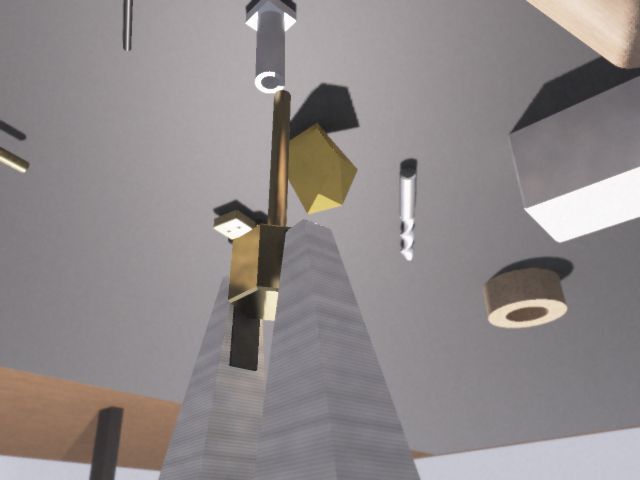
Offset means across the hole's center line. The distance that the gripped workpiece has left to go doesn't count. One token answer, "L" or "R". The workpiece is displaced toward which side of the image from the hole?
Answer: R
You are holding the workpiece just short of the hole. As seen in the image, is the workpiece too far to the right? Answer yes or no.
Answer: Yes
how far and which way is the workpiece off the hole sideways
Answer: 3.0 mm right
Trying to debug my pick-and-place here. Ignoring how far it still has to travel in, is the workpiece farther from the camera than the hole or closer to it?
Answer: Farther
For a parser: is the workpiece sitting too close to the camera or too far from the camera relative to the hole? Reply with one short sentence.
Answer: It is too far from the camera.
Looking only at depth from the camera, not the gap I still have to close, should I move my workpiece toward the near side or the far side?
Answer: Toward the near side.
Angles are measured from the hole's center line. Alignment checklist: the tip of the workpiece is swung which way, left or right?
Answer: right
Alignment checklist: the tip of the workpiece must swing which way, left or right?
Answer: left
